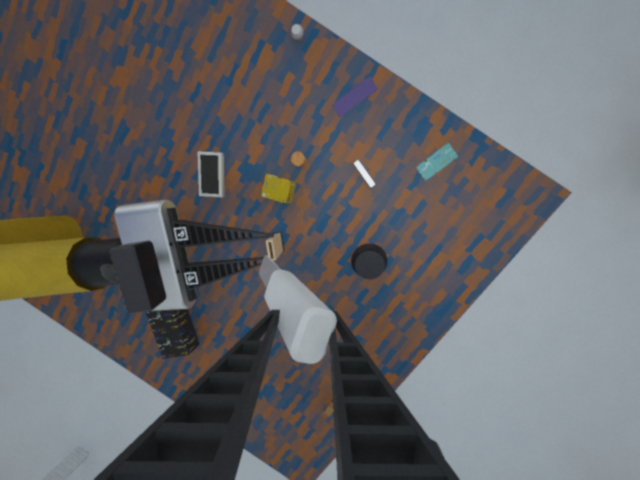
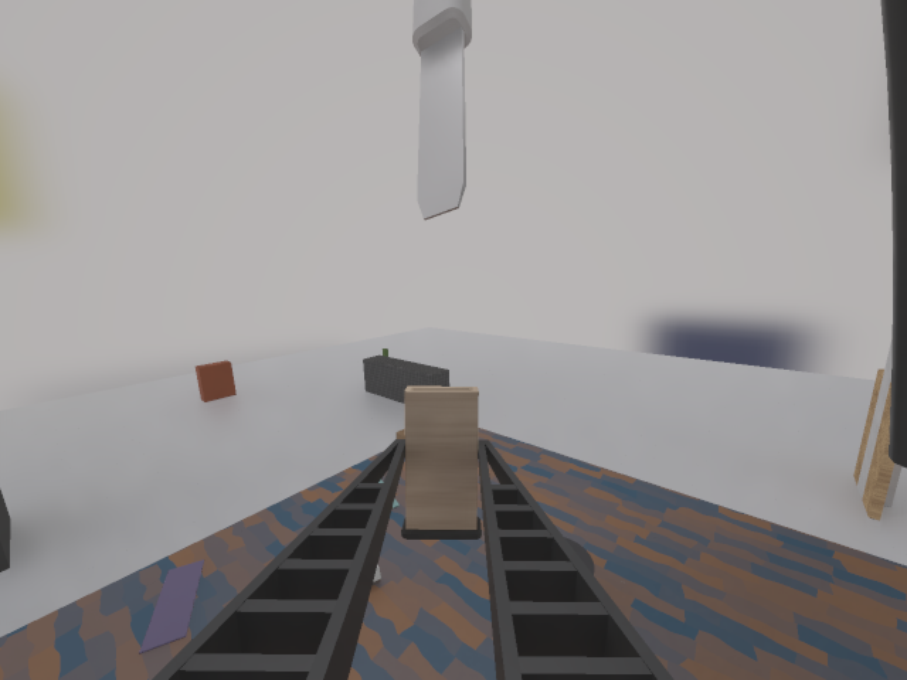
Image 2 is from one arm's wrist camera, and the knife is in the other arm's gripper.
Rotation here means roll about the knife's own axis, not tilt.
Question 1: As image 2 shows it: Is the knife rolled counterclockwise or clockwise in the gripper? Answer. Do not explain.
counterclockwise
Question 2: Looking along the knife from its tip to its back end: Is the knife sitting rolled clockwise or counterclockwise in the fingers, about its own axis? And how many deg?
19° counterclockwise
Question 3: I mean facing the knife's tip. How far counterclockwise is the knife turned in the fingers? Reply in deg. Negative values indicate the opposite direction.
19
